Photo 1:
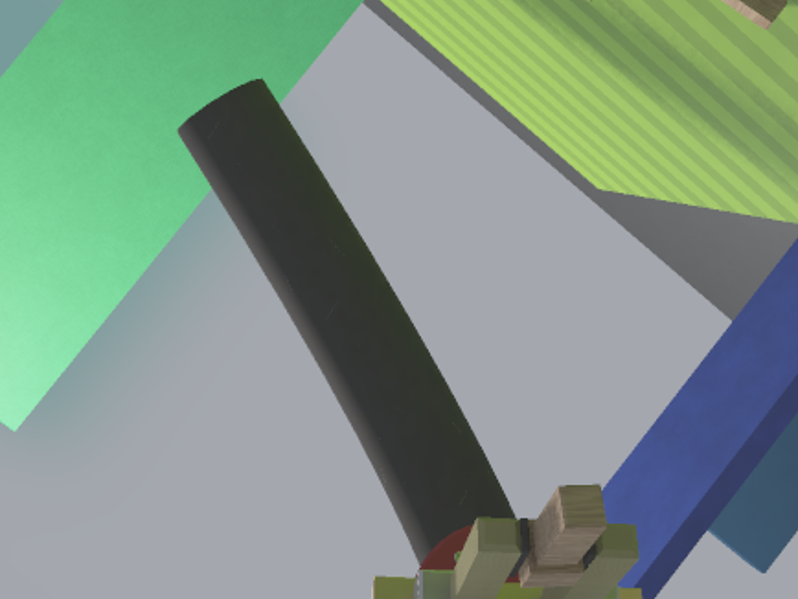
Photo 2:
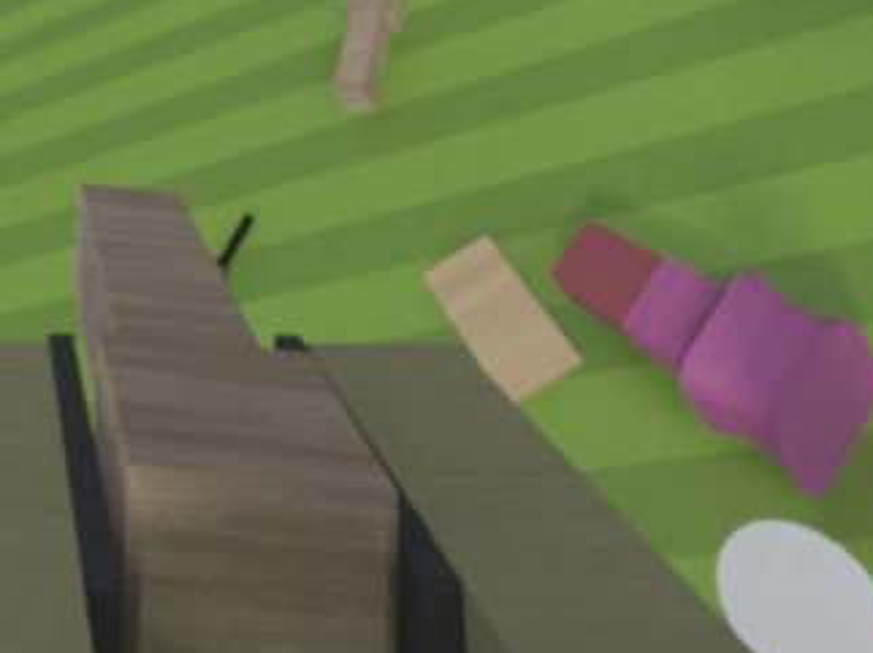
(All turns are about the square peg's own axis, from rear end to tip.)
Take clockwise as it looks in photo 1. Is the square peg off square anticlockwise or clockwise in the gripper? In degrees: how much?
5° anticlockwise
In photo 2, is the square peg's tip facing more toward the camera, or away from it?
Away
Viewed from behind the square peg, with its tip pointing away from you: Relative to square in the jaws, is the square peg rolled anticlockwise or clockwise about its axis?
Clockwise
